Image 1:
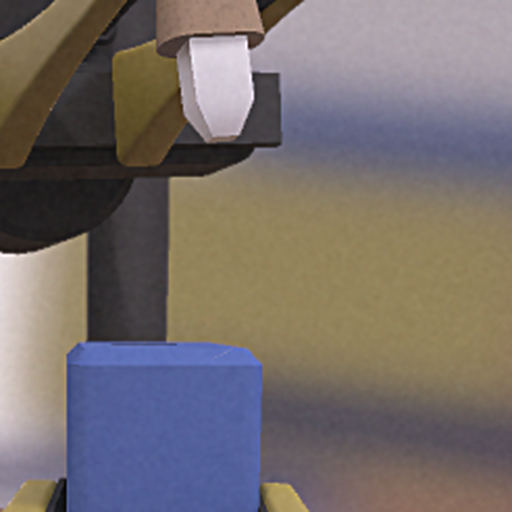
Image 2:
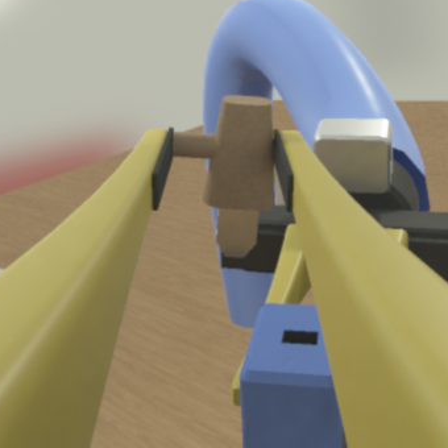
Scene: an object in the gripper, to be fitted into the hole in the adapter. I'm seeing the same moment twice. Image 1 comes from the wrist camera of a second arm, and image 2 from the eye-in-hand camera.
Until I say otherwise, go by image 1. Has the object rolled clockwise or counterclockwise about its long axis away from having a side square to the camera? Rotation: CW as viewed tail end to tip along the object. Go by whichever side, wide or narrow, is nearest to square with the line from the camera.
counterclockwise
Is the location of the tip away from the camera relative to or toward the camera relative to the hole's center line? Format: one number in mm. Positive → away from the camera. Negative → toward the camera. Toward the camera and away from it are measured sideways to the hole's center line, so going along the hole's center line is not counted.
18
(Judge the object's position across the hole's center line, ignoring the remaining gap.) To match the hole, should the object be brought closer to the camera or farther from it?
Closer
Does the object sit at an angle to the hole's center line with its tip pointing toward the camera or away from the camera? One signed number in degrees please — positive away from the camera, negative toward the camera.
-5
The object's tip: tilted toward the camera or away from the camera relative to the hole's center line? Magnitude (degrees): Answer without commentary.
toward, 5°
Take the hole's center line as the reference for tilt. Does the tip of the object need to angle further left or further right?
Further left
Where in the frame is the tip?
(222, 138)
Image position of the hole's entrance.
(143, 344)
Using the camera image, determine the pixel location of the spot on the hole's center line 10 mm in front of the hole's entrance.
(144, 268)
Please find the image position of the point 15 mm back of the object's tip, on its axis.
(209, 33)
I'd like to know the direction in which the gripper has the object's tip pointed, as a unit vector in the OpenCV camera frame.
[0.14, 0.99, 0.08]
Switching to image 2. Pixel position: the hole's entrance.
(300, 337)
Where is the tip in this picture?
(234, 253)
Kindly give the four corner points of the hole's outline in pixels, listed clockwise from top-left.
(283, 329), (318, 331), (317, 345), (281, 343)
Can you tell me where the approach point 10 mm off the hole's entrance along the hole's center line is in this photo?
(299, 301)
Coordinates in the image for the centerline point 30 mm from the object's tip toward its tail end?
(244, 127)
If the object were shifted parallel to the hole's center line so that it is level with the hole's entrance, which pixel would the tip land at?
(239, 371)
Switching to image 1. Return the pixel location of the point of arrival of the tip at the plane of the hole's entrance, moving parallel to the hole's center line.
(218, 342)
